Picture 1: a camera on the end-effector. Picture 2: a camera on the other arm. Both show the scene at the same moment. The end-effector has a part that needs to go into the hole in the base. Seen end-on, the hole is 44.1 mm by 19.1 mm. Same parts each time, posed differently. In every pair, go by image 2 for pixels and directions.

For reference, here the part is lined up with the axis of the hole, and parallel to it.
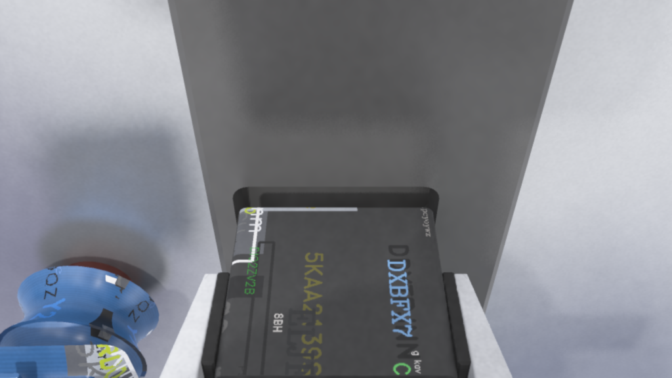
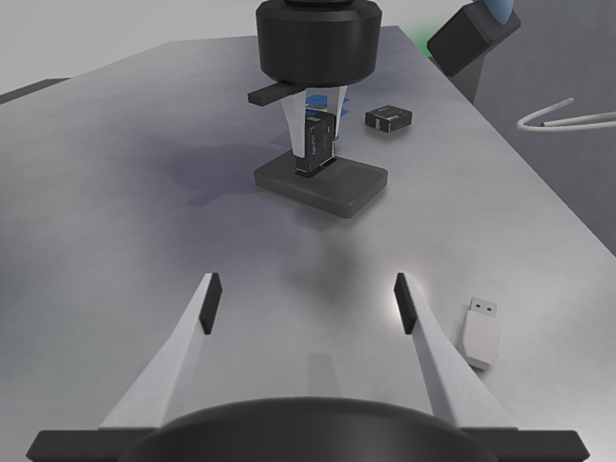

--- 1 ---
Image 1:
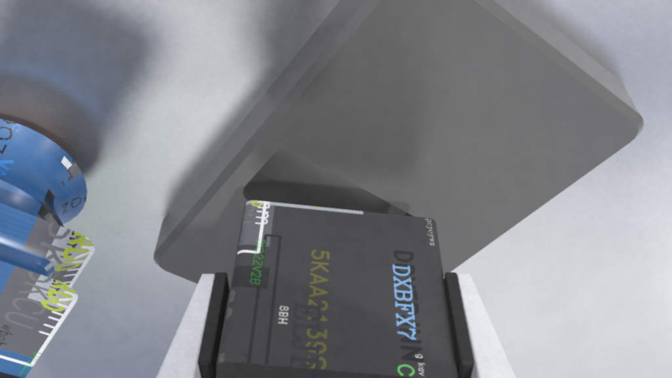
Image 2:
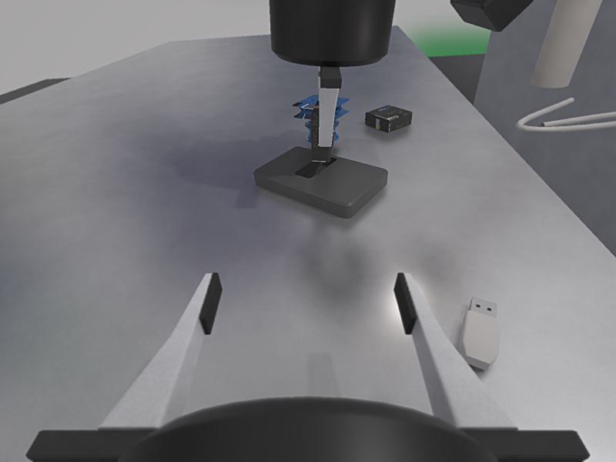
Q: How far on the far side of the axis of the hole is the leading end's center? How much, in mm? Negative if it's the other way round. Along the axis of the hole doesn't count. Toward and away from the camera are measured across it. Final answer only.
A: -0.2
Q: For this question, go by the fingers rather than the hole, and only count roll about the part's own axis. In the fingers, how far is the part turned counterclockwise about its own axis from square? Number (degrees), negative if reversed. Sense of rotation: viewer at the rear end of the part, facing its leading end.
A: -7
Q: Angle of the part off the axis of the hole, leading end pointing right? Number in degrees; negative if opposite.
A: -2
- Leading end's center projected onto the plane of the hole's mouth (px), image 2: (323, 165)
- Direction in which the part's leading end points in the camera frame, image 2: [0.03, 0.79, 0.61]
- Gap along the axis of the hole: 13.5 mm

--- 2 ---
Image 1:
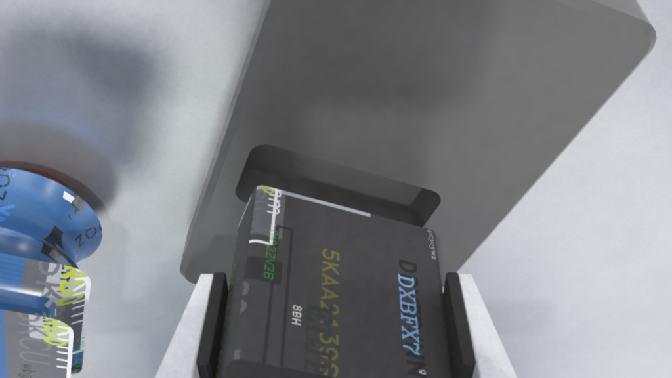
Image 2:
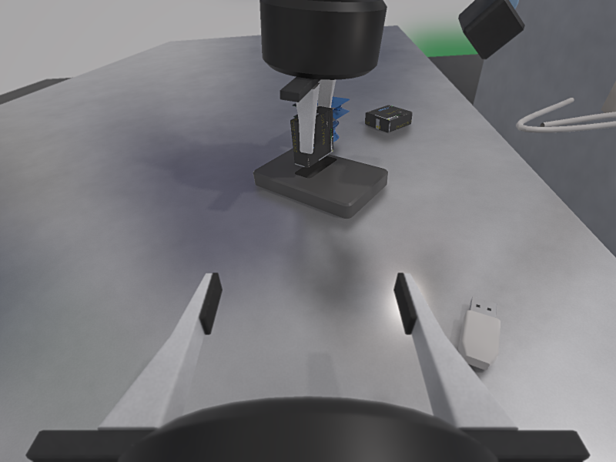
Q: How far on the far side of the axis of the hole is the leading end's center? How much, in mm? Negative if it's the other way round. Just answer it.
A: +0.4
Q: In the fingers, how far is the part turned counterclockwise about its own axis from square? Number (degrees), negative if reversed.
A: -21
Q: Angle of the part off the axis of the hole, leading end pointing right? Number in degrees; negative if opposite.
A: 0
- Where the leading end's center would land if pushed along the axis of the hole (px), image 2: (315, 165)
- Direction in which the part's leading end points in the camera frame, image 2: [0.07, 0.78, 0.62]
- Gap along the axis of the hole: 8.8 mm

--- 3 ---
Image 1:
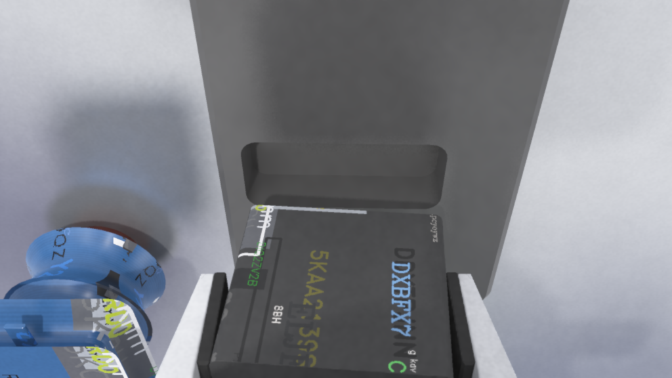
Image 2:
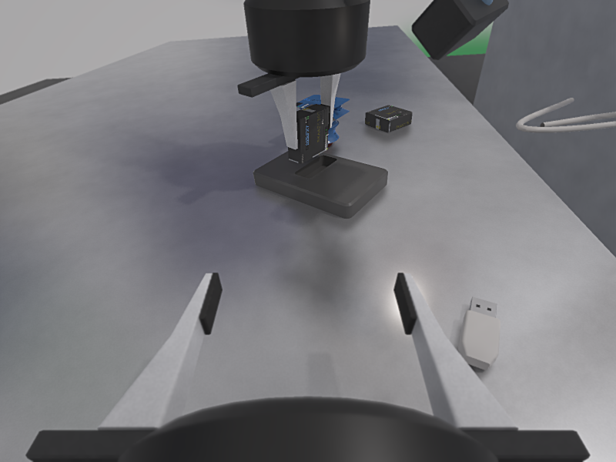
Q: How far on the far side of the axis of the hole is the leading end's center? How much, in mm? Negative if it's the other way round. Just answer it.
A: +4.4
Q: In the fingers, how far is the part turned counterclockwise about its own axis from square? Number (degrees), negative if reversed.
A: 0
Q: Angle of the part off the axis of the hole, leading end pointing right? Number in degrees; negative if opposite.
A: -4
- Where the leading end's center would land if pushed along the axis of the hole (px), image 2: (309, 164)
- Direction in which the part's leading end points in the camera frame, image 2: [0.00, 0.79, 0.61]
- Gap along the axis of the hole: 10.4 mm

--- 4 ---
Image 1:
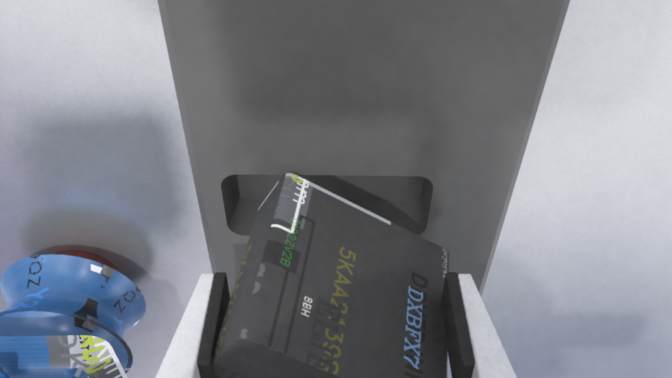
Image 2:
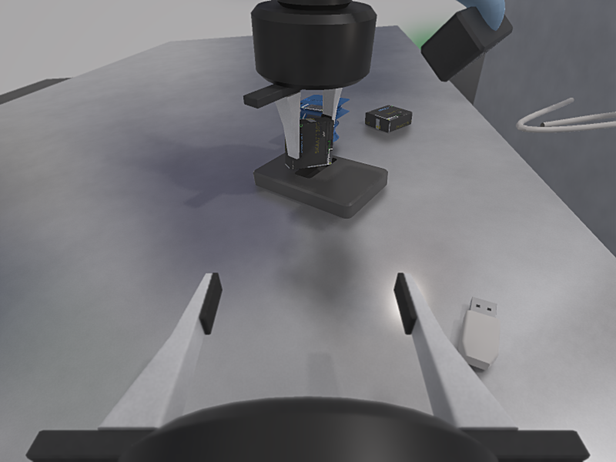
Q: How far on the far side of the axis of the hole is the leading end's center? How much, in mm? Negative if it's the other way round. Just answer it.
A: -2.0
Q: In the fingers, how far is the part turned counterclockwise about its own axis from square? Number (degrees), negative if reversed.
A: -29
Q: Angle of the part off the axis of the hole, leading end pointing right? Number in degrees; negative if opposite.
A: -5
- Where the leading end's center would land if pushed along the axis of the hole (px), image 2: (309, 167)
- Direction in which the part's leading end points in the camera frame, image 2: [-0.02, 0.85, 0.53]
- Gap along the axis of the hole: 3.5 mm

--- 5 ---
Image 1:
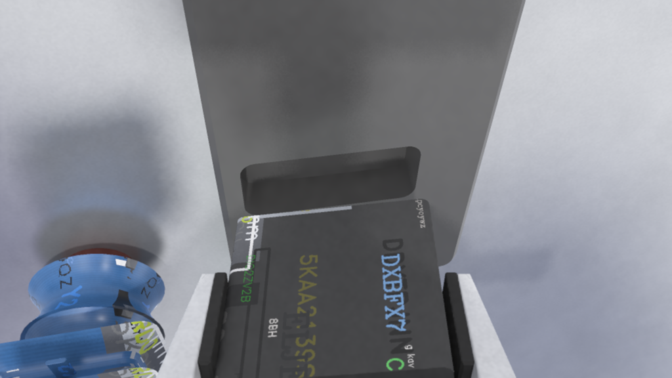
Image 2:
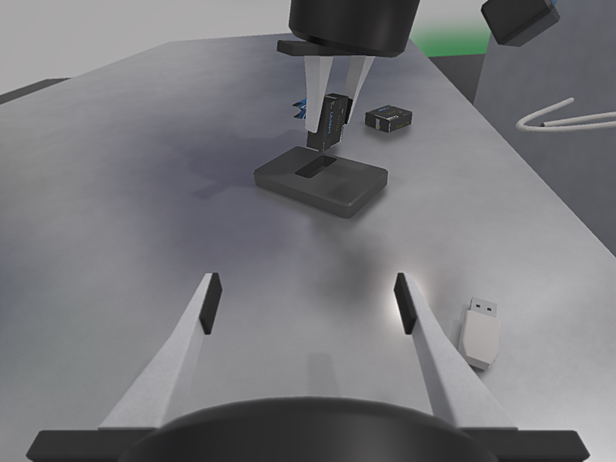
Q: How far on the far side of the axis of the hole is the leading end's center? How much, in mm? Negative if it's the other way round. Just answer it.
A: -2.8
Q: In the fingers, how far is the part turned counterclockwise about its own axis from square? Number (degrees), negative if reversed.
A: +8
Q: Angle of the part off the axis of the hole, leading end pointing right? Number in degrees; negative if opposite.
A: -10
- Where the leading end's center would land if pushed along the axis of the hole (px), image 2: (325, 166)
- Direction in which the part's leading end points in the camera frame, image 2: [-0.10, 0.83, 0.55]
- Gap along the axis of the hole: 21.7 mm
